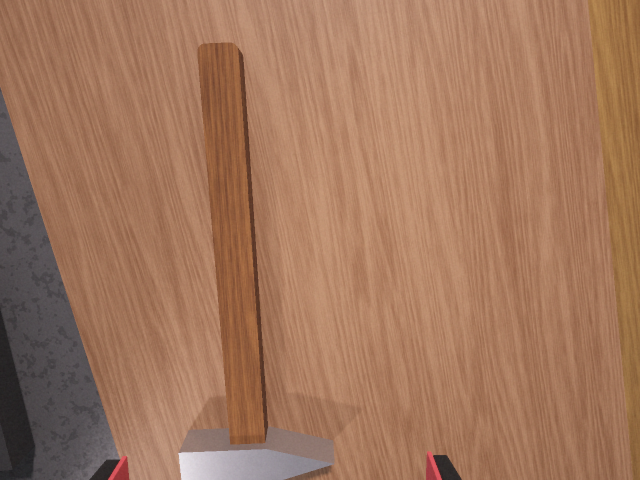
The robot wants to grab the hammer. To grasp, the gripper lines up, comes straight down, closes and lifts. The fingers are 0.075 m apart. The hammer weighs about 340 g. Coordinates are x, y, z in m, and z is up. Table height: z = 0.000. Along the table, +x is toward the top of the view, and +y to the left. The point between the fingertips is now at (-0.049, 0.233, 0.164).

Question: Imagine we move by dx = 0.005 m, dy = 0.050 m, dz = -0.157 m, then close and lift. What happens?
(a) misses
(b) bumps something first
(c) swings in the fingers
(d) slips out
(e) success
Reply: c
